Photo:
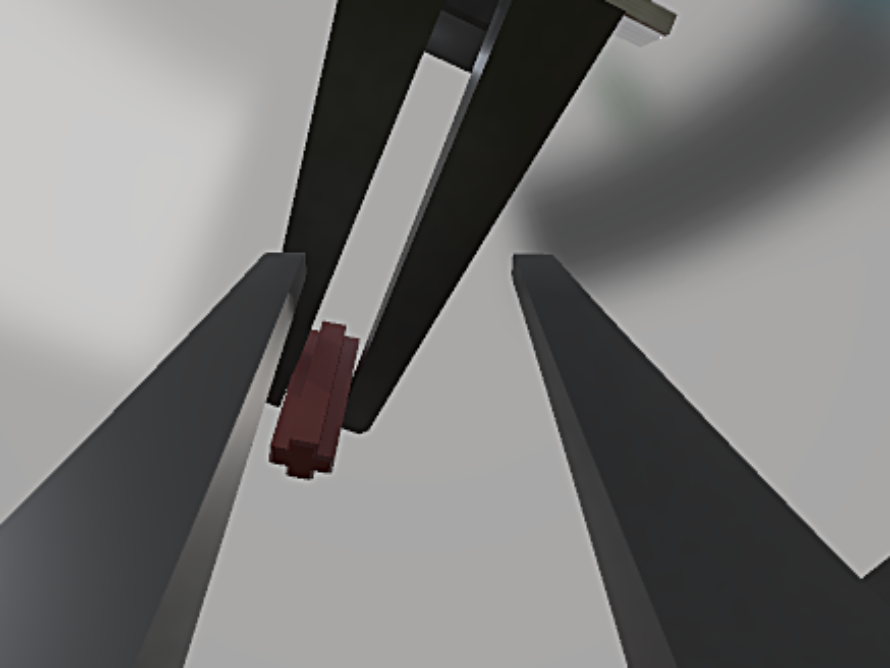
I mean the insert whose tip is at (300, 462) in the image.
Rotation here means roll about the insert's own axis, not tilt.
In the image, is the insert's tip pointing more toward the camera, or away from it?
Toward
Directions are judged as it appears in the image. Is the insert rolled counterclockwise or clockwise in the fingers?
Counterclockwise
